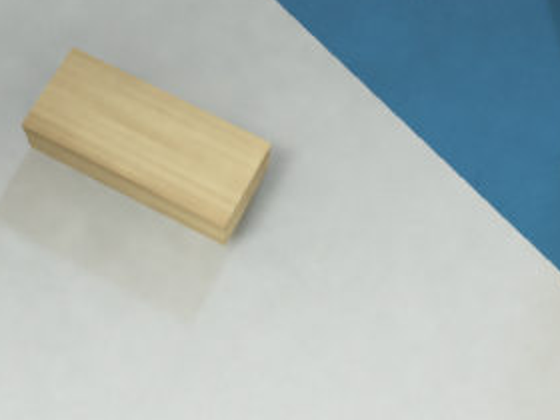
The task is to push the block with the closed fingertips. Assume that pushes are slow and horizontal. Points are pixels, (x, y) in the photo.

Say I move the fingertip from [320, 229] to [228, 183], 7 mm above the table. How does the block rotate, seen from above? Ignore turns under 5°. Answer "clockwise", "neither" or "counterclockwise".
neither
